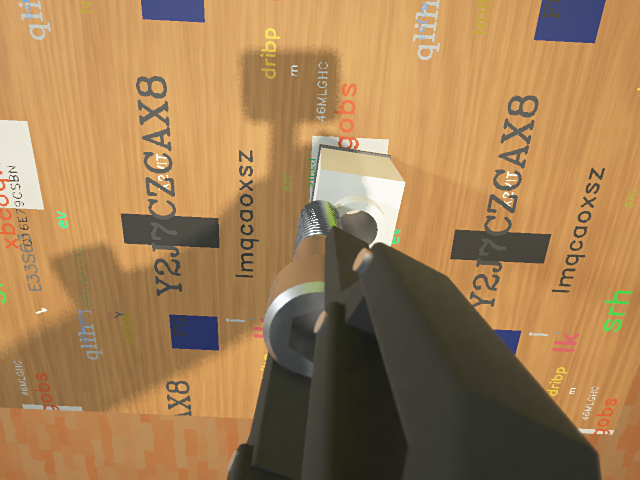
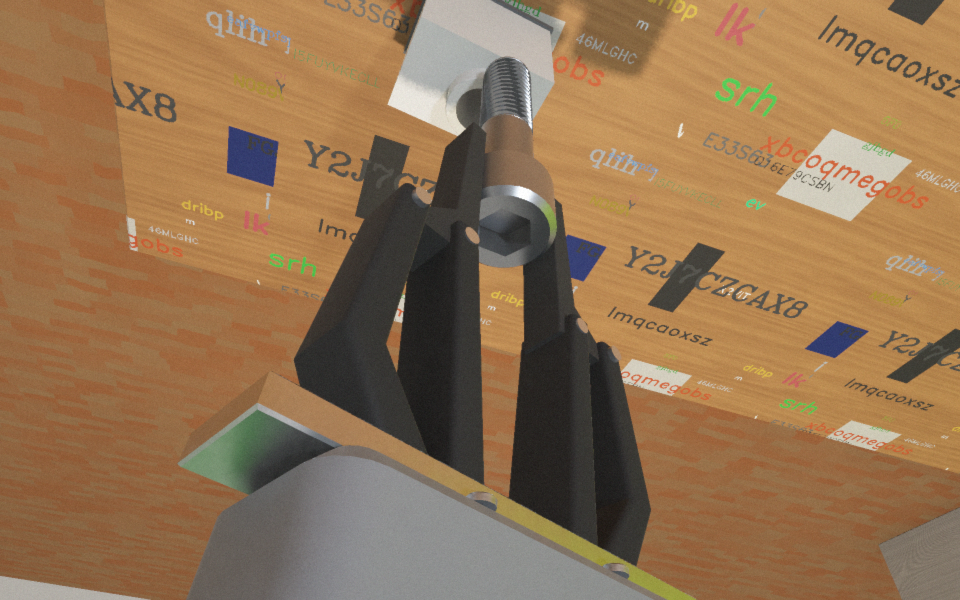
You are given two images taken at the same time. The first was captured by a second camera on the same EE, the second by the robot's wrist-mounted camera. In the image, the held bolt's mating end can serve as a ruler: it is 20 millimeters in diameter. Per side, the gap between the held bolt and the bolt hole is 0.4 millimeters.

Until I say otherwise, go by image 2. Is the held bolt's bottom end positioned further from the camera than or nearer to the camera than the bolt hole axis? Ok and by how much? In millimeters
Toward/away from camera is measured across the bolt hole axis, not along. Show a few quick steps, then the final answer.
Image 2: leading end at [507, 79], bolt hole at [479, 111]
Image 1: leading end at [319, 219], bolt hole at [356, 230]
Let g be the gap along the axis, d the offset away from image 2's camera, and s the offset to the right in image 2
s ≈ 10.4 mm
In image 2 it looks -13.9 mm out along the axis: 0.46 g + 0.89 d - 0.04 s = -13.9
In image 1 it looks -16.4 mm across the axis (right is positive): 1.0 d - 0.02 s = -16.4
Solving: g = 2.0 mm, d = -16.2 mm
So: 16.2 mm nearer

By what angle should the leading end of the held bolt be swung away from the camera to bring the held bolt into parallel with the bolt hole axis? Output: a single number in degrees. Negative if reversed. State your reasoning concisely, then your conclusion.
If it were straight, the held bolt would be seen about 24° from end-on
It's seen about 25° from end-on
Its rear end leans 25 - 24 = 1° further from the camera, so its leading end points nearer to the camera
So: 1

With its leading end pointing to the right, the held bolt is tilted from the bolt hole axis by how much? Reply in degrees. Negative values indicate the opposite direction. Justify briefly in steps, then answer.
Leading end at [507, 79]
50 mm back along its center line: [505, 142]
If it were straight, that would be at [504, 141]
The difference has a component of 1.6 px to the right
At about 2.84 px/mm, that's 1.6 / 2.84 = 0.6 mm
Its rear end leans asin(0.6 / 50) = 1° that way, so its leading end points to the left
So: -1
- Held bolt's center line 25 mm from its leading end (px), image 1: [319, 237]
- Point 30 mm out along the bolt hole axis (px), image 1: [361, 255]
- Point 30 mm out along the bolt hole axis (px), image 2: [475, 147]
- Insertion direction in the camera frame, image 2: [0.05, -0.71, 0.71]
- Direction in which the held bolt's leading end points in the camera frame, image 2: [0.04, -0.71, 0.70]
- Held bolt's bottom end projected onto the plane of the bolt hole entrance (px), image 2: [507, 77]
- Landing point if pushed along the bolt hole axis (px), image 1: [319, 217]

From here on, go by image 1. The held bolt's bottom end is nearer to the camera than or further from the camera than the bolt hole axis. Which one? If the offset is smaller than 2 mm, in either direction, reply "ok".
Nearer
